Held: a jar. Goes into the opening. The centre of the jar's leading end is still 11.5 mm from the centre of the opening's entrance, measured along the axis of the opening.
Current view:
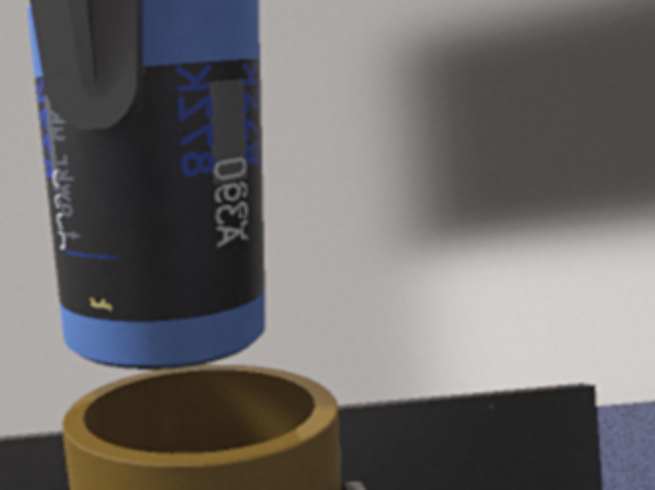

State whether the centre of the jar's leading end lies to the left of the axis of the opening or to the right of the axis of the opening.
left
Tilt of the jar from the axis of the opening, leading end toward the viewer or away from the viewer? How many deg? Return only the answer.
away, 4 deg
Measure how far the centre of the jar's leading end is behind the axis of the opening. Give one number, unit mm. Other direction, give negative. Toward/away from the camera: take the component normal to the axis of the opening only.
20.1
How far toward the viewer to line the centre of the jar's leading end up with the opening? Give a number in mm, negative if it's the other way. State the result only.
20.1
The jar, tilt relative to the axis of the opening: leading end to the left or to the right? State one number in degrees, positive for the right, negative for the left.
-1
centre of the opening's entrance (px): [197, 405]
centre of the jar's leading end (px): [164, 335]
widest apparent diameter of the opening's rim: 233 px
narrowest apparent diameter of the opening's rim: 83 px
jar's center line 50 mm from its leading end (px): [150, 128]
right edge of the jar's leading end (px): [257, 329]
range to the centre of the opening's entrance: 16.8 cm
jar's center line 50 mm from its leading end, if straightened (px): [145, 128]
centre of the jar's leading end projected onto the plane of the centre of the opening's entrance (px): [168, 379]
